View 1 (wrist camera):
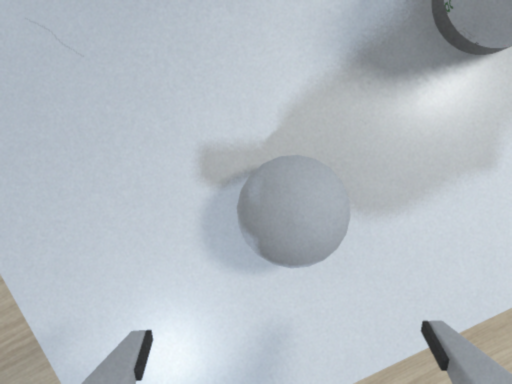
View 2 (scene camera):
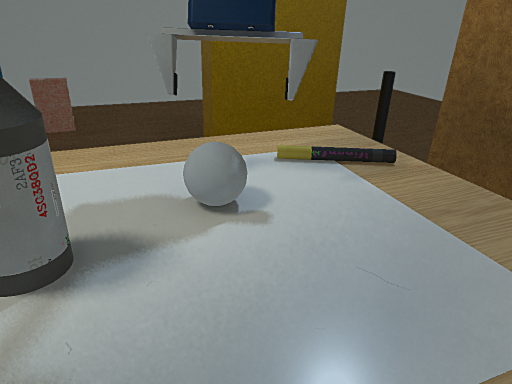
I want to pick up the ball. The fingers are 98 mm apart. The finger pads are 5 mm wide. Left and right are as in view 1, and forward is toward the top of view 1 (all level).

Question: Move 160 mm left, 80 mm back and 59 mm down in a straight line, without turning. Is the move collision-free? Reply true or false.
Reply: true
